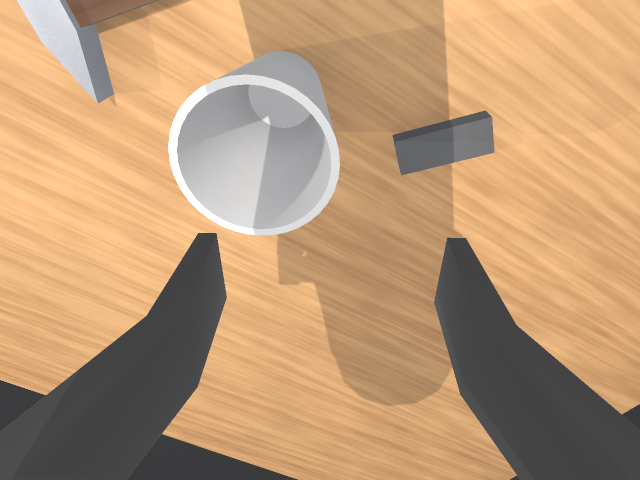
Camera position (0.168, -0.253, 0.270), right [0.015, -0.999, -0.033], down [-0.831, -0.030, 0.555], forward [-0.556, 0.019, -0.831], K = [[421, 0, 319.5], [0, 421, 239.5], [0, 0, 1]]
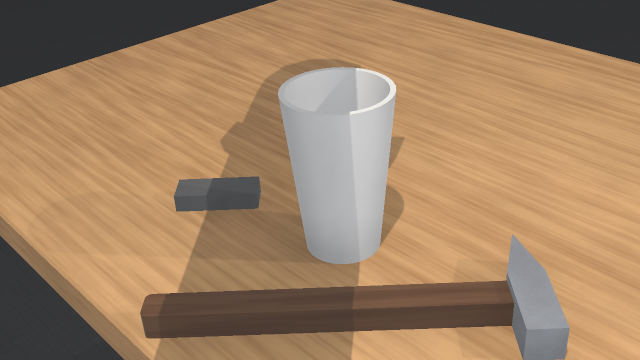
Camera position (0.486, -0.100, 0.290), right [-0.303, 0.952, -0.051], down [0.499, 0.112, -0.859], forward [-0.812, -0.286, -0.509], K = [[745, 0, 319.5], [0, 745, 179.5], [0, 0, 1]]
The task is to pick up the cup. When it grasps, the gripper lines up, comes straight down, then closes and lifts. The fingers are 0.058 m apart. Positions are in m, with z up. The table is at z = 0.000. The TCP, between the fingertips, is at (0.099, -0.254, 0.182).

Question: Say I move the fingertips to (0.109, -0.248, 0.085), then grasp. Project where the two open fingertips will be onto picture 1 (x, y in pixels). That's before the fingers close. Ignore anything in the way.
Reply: (253, 117) and (383, 119)

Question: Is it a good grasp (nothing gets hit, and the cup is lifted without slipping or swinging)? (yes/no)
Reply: yes
